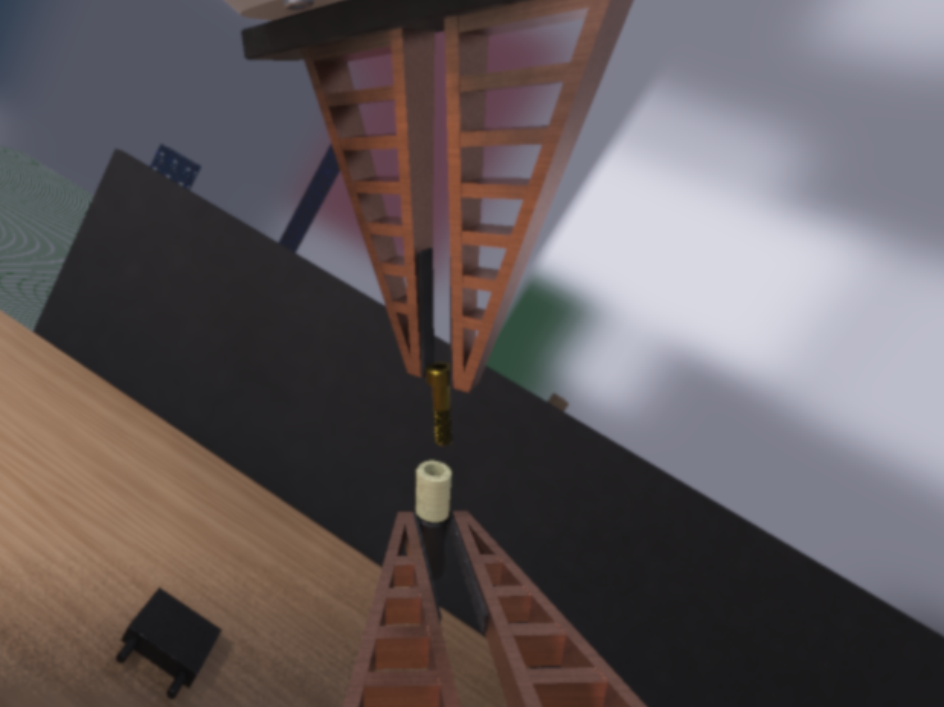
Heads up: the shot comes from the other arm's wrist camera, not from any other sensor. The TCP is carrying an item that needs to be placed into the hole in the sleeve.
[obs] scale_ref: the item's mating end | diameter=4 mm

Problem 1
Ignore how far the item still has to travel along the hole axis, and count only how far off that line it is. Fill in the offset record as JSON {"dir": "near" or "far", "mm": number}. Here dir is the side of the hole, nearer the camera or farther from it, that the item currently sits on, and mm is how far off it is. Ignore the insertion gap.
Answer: {"dir": "near", "mm": 1.1}
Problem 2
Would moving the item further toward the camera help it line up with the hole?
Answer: No
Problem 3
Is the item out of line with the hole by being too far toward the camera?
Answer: Yes
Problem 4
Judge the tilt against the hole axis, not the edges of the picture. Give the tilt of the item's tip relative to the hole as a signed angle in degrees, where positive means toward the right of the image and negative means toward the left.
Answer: +5.3°
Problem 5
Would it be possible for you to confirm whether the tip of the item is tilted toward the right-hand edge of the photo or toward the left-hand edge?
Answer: It is tilted toward the right-hand edge.
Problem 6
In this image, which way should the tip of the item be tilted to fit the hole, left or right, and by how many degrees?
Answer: Left, 5.3 degrees
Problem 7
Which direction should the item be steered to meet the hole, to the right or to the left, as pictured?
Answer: It should be steered to the left.
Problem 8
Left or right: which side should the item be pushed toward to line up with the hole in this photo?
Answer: left
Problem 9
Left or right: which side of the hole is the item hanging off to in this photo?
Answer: right
